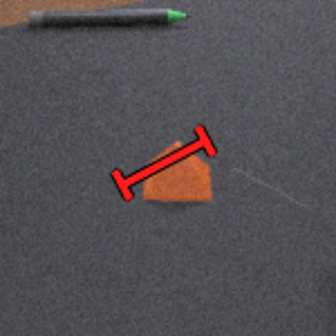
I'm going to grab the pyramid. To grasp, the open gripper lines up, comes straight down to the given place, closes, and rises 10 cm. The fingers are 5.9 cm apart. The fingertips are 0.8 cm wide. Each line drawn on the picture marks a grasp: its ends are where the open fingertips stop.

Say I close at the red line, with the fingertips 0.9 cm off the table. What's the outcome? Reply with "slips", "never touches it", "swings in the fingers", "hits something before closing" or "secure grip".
slips
